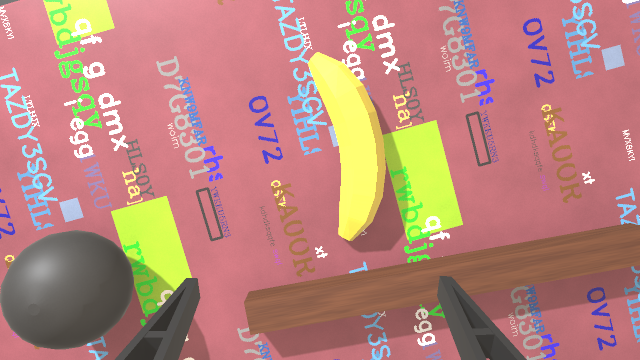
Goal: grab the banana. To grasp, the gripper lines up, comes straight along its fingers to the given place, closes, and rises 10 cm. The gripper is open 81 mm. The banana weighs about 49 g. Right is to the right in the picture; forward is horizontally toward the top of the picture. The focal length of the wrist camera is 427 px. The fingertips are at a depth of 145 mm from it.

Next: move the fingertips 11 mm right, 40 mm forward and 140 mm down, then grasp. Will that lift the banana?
Yes.

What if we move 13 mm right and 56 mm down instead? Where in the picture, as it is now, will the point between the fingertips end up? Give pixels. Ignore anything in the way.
(345, 248)

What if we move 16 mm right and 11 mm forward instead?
(365, 253)
